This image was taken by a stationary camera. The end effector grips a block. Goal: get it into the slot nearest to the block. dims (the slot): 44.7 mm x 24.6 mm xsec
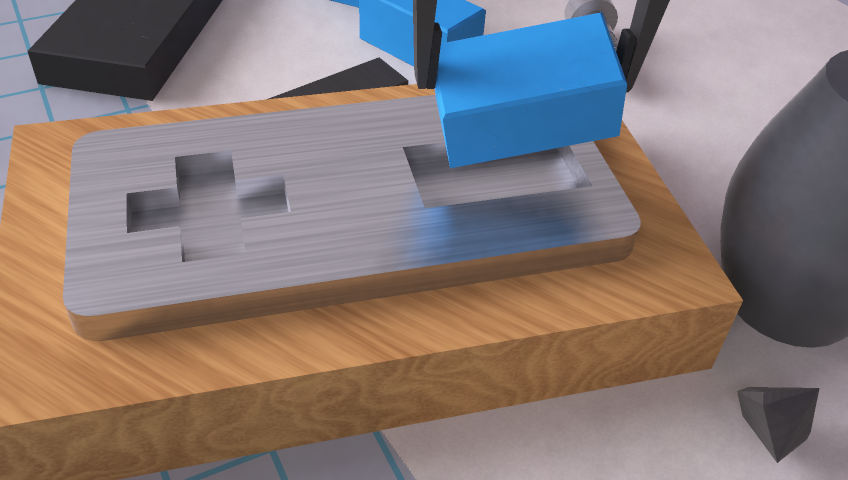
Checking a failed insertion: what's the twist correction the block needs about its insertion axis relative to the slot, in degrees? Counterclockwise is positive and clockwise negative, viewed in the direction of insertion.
6°
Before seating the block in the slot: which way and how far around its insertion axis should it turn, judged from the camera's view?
counterclockwise 6°
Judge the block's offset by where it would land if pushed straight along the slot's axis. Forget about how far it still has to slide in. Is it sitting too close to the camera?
No
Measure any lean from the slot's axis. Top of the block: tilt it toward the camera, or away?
Away
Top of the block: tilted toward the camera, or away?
Toward
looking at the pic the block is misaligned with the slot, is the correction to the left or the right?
to the left
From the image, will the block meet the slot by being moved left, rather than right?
Yes
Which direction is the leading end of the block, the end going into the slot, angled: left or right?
right
